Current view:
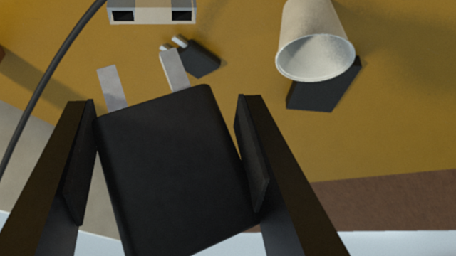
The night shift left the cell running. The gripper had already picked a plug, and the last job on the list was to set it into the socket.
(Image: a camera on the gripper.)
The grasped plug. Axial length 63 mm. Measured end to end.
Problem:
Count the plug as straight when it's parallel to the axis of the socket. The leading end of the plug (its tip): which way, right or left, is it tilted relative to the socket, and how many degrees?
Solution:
Left, 18°

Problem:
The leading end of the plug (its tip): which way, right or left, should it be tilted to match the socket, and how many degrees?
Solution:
Right, 18°

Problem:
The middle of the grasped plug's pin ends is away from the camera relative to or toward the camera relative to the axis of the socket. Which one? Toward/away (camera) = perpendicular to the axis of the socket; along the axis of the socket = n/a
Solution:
Away

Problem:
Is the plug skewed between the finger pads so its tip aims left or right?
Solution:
Left

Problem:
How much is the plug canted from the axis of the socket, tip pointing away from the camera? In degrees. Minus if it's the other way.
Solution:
-11

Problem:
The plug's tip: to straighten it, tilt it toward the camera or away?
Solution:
Away, by 11°.

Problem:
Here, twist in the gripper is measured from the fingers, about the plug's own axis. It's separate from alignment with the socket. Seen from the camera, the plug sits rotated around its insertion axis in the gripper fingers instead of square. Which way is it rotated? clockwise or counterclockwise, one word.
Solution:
clockwise

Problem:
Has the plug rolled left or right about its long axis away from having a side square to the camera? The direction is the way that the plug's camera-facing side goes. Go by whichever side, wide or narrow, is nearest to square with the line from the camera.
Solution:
Right

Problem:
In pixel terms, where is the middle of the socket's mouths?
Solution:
(152, 16)

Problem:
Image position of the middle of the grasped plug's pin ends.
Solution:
(137, 59)

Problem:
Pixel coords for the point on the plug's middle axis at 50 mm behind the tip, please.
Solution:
(185, 201)

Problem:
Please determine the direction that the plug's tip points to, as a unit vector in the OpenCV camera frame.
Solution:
[-0.36, -0.87, 0.33]

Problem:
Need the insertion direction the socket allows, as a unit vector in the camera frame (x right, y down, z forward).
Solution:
[-0.09, -0.81, 0.58]

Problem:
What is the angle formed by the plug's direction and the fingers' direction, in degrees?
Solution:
33°

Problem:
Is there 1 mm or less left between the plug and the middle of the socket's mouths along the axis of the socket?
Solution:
No

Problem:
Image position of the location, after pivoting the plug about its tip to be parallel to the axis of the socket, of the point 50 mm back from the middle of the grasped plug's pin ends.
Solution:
(130, 208)

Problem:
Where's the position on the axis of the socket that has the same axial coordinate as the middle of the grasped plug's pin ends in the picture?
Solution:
(152, 51)

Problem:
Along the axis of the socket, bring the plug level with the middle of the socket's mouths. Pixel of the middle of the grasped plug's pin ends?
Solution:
(139, 24)
